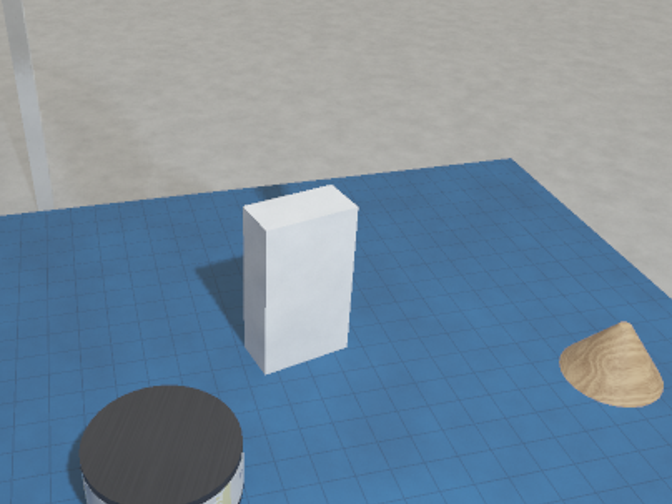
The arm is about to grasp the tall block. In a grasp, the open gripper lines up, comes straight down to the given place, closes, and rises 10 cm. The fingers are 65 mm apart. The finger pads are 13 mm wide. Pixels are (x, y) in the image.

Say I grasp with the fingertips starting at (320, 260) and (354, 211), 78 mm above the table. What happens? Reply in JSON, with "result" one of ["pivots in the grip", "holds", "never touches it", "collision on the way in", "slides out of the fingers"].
{"result": "collision on the way in"}
